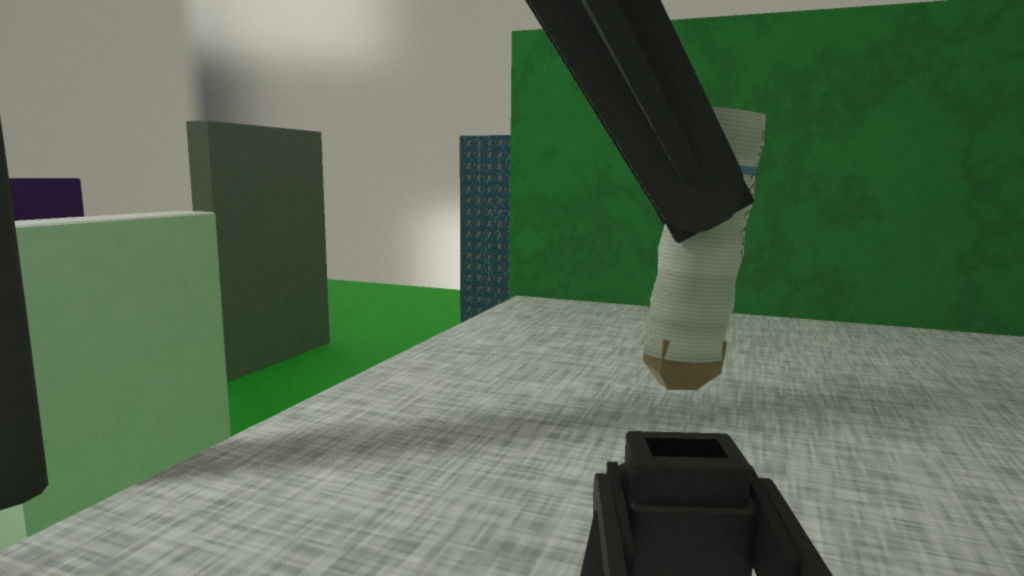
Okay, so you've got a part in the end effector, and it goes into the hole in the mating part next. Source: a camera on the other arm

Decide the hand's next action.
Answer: Tilt the part's rear end 6° to the left, pivoting on its tip. Twist it 18° clockwise, as seen from its rear end. Shift the part 0.18 cm to the right and 0.31 cm away from the viewer. Then guide it straight in.
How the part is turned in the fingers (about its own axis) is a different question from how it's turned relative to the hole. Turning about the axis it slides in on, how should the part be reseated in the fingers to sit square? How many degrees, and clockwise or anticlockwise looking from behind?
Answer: 24 degrees clockwise
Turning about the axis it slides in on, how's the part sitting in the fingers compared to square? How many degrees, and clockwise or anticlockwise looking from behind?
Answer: 24 degrees anticlockwise
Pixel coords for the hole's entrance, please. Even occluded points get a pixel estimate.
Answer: (685, 447)
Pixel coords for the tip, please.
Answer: (678, 386)
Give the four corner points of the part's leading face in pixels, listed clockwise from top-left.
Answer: (659, 383), (687, 383), (696, 390), (668, 390)
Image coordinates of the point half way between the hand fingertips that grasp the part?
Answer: (708, 219)
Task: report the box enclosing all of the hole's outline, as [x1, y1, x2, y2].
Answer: [644, 437, 729, 458]
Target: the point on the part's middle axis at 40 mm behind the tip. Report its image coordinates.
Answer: (720, 137)
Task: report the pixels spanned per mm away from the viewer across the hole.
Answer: 2.5
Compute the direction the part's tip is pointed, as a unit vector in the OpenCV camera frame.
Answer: [-0.11, 0.97, 0.21]
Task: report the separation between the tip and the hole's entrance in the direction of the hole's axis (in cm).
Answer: 1.18 cm
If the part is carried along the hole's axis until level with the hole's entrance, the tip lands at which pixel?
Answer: (673, 453)
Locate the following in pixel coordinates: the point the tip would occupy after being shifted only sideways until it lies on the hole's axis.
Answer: (689, 381)
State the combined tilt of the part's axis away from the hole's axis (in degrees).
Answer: 6°
